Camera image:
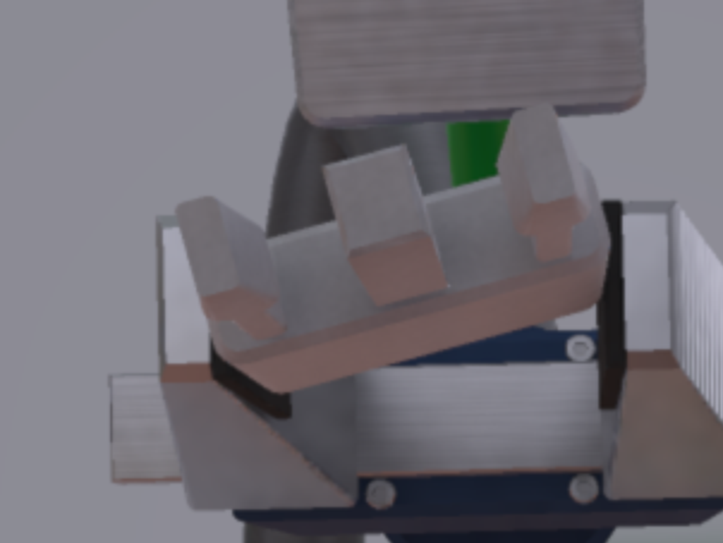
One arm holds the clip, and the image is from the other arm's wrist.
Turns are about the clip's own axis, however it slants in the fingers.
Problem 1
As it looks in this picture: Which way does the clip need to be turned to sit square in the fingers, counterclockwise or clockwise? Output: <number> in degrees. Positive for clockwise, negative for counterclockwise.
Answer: 14
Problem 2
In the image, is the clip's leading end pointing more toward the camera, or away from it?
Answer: toward
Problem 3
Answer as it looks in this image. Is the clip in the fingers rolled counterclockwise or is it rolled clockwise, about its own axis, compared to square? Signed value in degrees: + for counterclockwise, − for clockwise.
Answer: 14
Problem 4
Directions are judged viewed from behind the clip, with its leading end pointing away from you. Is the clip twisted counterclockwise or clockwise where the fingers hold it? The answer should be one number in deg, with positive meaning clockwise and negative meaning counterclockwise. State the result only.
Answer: 14
